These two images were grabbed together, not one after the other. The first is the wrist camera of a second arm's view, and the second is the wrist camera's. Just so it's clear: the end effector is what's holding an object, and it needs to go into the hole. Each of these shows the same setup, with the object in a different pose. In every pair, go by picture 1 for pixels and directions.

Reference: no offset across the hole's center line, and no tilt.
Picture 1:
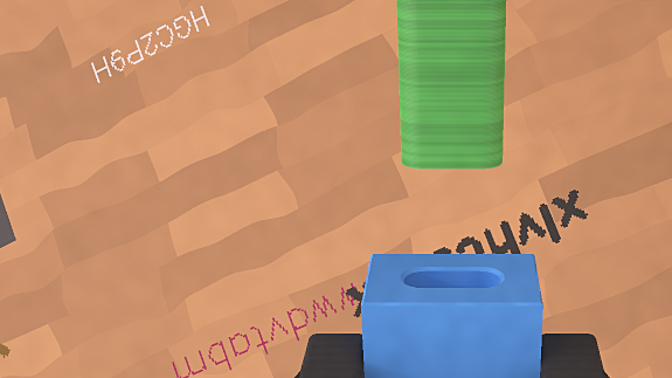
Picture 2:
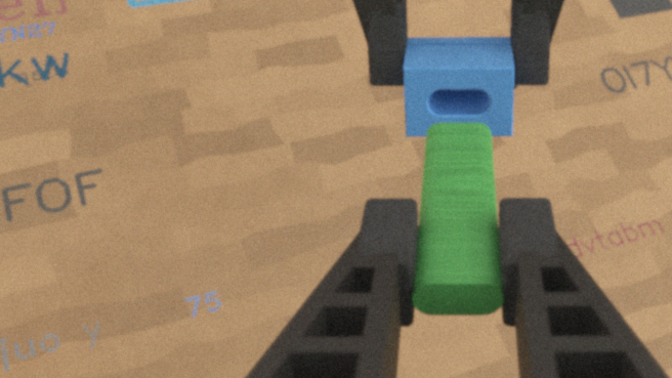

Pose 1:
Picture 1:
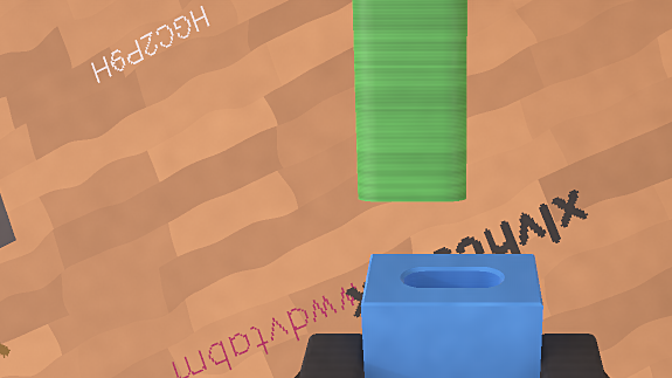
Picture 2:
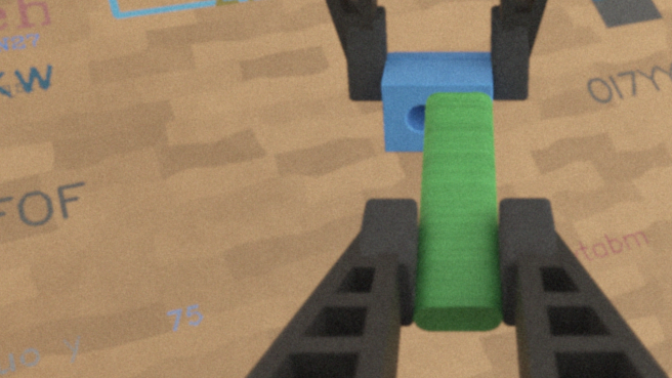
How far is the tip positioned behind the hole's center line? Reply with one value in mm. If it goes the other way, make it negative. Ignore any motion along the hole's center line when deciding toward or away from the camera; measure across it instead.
-11
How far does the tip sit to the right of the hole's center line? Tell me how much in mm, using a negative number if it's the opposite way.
-6
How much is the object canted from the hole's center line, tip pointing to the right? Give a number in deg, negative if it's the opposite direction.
0

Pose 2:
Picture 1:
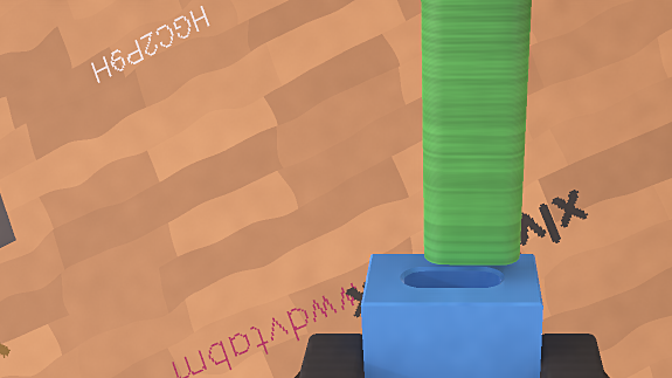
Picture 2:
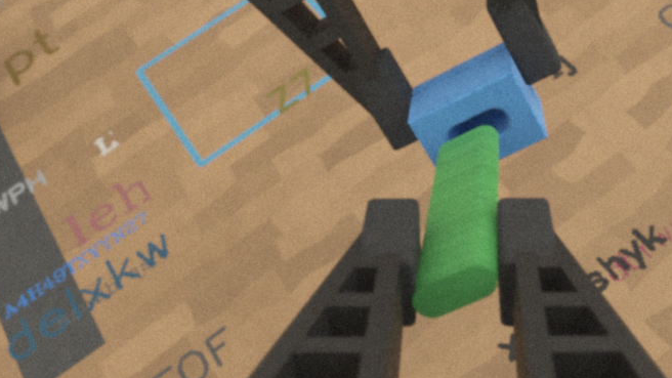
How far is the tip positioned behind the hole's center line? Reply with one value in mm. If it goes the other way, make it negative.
1
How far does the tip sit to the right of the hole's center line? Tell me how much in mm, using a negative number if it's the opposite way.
3
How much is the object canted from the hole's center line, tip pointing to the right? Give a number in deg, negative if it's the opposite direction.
0

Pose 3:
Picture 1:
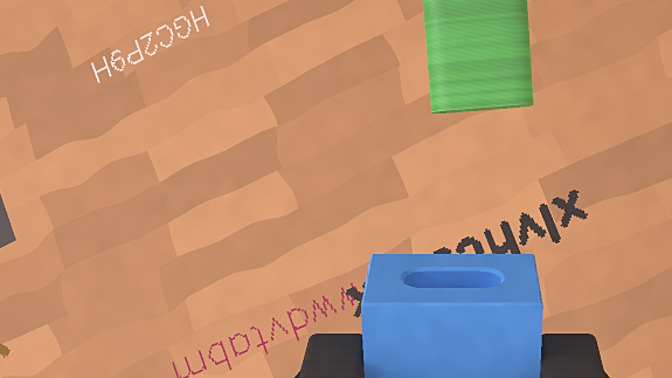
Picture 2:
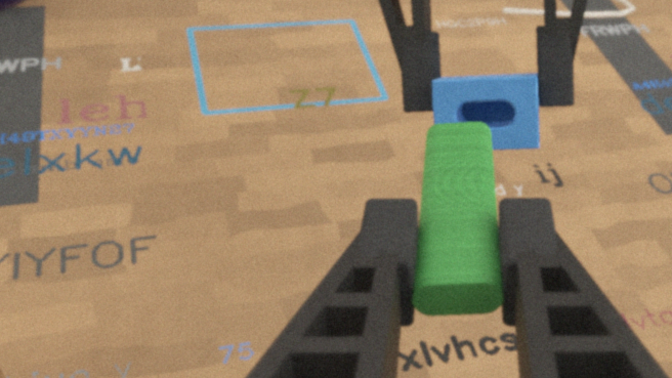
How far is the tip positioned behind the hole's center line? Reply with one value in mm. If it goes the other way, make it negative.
2
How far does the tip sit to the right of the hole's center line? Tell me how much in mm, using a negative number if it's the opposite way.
4
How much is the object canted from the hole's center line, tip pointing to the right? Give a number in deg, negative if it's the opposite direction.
4

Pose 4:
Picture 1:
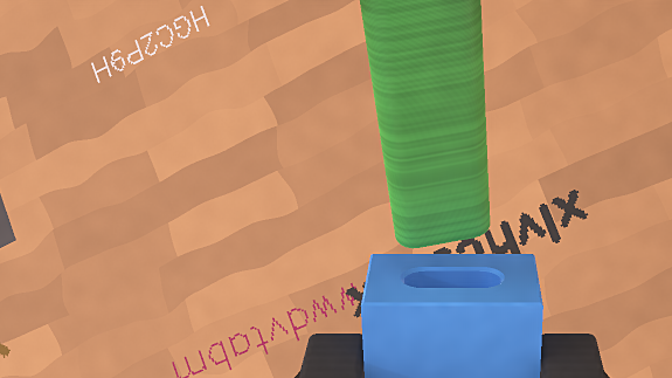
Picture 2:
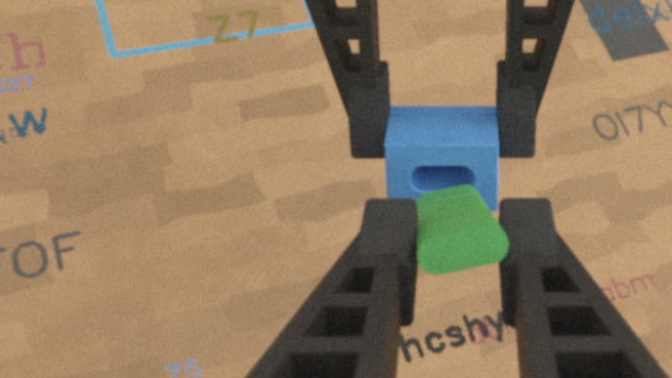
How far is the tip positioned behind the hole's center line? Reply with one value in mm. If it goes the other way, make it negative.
2
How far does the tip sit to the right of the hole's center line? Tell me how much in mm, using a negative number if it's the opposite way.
-1
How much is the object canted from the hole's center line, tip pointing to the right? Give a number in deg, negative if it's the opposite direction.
3

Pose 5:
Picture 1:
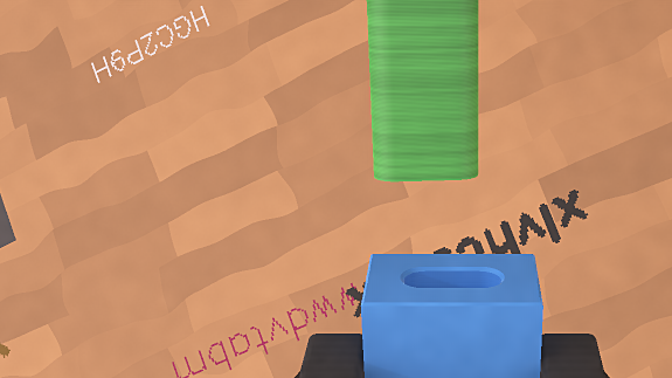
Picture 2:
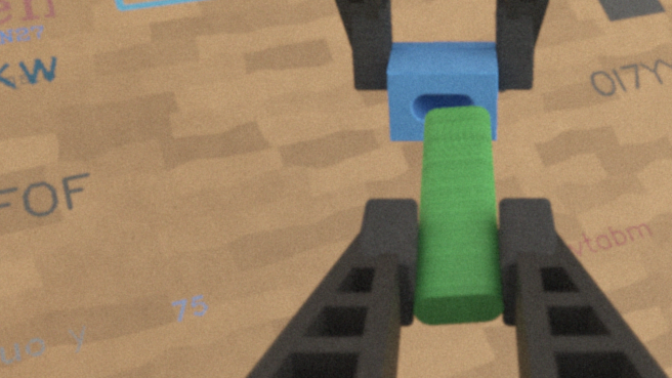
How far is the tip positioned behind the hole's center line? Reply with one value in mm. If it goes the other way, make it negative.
-5
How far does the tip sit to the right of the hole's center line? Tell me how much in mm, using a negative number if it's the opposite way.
-4
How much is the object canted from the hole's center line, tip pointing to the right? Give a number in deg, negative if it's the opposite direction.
0
